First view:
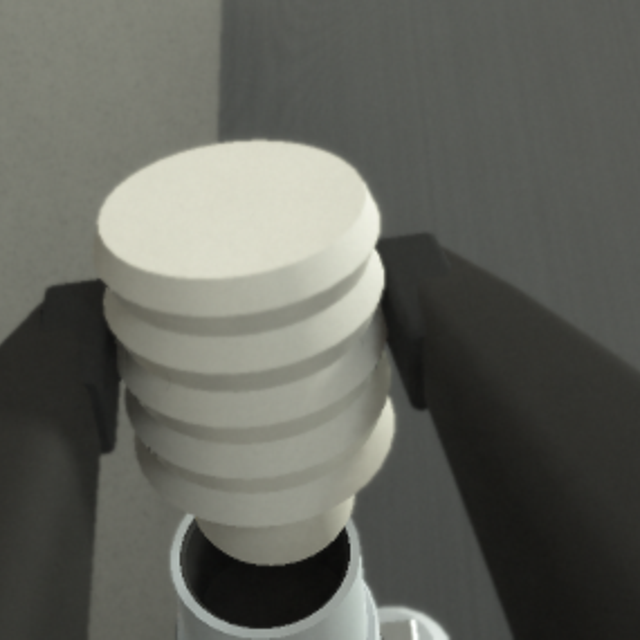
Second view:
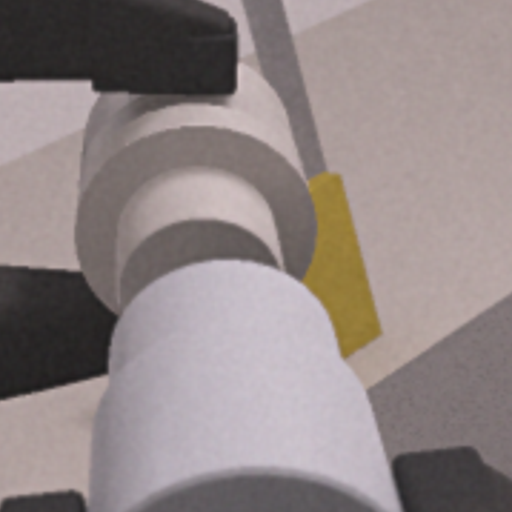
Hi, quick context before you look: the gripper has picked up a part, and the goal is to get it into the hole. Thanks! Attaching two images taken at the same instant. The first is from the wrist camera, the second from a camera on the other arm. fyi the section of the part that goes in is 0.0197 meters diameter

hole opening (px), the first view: (264,549)
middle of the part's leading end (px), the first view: (273,498)
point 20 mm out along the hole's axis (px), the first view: (245,429)
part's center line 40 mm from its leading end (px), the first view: (232,215)
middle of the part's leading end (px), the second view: (201,290)
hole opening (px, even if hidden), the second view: (222,358)
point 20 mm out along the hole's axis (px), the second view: (212,264)
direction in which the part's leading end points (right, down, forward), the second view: [0.03, 0.50, -0.86]
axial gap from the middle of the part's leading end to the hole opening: 10.5 mm
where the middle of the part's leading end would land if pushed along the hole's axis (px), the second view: (206,341)
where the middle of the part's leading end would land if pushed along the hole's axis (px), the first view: (282,559)
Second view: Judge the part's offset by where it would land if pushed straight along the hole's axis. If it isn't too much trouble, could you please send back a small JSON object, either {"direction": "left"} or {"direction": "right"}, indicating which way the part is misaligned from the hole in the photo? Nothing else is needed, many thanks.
{"direction": "left"}
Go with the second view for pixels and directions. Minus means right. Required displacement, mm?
-1.6 mm
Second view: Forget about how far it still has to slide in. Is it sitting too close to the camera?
Yes
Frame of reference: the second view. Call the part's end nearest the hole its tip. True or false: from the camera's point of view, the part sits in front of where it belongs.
True
